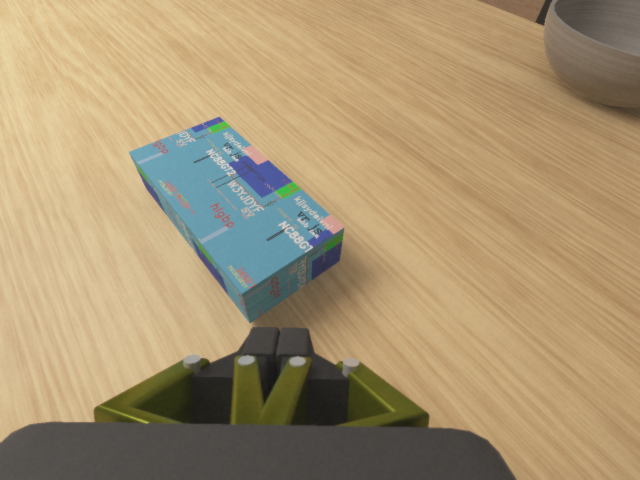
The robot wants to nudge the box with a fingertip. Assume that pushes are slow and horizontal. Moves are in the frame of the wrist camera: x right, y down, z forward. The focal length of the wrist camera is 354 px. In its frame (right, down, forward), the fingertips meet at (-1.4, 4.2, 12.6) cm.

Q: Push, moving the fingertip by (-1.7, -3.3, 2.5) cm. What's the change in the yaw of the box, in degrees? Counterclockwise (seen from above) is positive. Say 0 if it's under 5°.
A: 0

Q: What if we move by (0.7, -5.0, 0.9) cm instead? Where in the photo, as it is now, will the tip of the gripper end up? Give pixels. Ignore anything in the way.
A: (302, 218)

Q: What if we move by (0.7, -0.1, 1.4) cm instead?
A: (301, 343)

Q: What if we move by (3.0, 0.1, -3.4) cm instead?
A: (380, 404)

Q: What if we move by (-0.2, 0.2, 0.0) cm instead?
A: (274, 362)
